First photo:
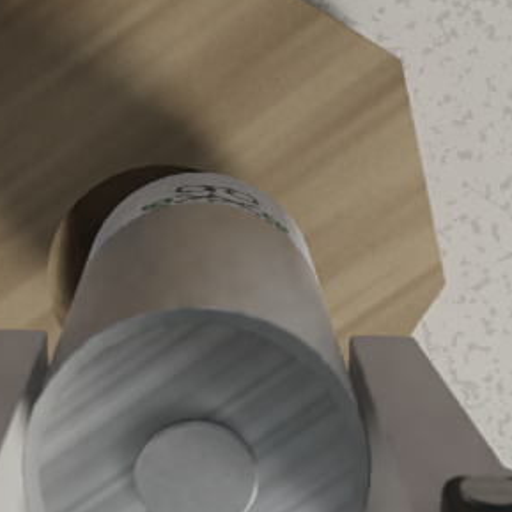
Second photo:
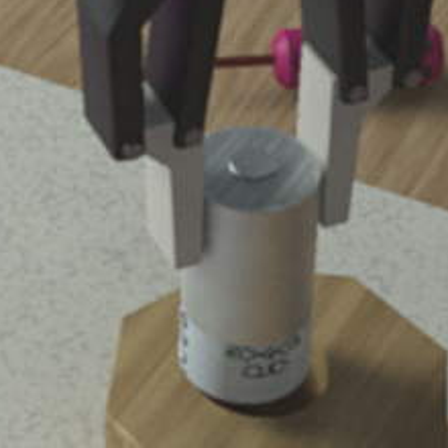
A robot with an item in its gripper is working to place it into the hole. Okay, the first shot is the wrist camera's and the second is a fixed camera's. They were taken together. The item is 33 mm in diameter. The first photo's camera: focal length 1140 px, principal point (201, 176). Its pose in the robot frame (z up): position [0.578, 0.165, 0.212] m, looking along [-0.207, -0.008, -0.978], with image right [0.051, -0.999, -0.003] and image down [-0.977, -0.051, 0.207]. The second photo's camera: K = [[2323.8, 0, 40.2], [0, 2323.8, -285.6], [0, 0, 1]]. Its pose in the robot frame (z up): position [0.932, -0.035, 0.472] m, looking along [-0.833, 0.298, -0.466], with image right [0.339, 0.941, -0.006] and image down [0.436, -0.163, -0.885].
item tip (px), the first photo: (199, 281)
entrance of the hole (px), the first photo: (164, 279)
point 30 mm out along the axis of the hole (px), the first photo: (155, 348)
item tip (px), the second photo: (244, 357)
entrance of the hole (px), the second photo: (259, 366)
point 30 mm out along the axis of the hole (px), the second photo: (263, 276)
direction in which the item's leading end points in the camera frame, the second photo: [0.01, 0.88, 0.47]
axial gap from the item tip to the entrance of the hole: 7 mm
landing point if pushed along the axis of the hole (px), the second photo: (243, 377)
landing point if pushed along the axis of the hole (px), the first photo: (199, 268)
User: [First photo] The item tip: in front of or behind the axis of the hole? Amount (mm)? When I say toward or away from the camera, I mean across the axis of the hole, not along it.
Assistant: 2 mm in front
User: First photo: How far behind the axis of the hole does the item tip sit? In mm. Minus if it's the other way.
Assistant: -2
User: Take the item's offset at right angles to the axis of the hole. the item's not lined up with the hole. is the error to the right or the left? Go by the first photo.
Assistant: to the right
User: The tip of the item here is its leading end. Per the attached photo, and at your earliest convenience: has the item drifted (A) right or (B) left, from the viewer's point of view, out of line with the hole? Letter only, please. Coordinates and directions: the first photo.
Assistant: A
